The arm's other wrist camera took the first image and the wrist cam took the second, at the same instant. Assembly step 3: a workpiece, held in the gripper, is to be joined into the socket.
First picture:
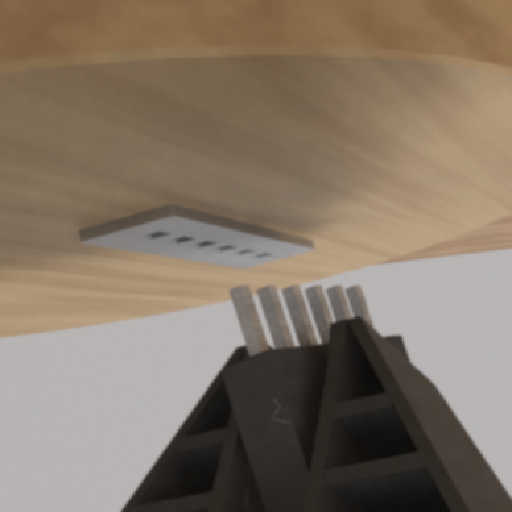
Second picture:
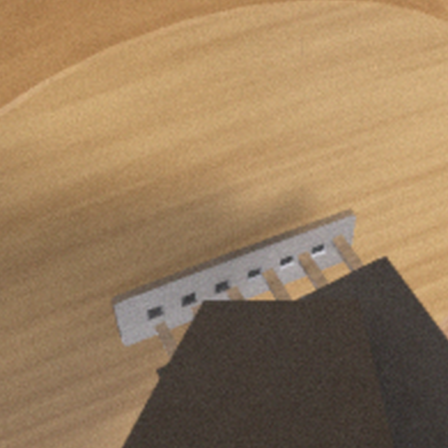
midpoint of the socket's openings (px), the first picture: [214, 246]
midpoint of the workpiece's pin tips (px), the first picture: [301, 287]
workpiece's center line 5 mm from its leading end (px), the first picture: [315, 328]
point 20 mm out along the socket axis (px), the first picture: [247, 411]
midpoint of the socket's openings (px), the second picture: [239, 280]
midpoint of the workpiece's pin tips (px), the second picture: [250, 282]
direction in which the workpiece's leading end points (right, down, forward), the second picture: [-0.50, -0.70, 0.50]
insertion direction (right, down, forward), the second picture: [-0.48, -0.77, 0.42]
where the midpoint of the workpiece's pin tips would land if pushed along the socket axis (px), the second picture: [227, 239]
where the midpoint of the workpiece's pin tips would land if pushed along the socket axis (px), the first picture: [288, 223]
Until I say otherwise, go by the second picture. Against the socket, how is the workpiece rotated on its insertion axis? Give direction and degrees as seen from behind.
Anticlockwise 7°
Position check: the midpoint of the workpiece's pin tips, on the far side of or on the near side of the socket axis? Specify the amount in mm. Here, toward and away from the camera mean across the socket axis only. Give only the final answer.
11 mm to the near side
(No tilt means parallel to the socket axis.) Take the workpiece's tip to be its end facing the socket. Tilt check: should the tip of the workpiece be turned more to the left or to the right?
right
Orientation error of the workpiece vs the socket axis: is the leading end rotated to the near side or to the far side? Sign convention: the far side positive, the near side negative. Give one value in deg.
6
